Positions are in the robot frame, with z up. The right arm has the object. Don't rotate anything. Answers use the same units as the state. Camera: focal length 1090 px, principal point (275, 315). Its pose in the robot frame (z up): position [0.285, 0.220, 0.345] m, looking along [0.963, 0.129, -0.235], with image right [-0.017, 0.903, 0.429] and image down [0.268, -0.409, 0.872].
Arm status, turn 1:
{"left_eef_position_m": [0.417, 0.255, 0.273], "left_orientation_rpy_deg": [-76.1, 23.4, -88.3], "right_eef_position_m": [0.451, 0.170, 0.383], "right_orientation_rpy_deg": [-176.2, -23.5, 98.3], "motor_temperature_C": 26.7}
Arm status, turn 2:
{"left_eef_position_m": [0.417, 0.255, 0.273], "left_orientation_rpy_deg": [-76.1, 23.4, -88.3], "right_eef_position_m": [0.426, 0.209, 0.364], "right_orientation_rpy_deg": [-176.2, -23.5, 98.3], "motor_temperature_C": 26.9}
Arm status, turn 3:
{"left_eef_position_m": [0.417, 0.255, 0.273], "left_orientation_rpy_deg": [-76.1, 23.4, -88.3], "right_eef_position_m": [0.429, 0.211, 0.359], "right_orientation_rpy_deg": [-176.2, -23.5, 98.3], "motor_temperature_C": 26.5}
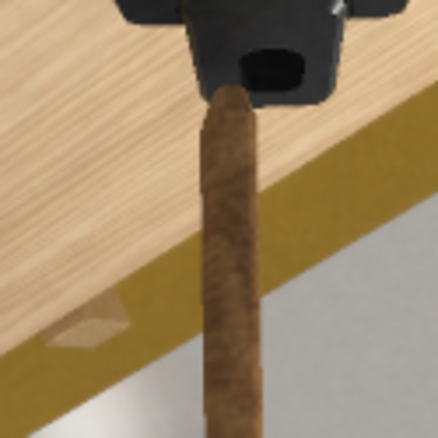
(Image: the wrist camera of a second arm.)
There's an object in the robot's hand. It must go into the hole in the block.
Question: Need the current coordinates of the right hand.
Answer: [0.429, 0.211, 0.359]

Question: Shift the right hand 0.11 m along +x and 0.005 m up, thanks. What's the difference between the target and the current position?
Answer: [0.110, 0.000, 0.005]

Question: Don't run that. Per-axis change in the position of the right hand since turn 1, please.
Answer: [-0.022, 0.041, -0.024]
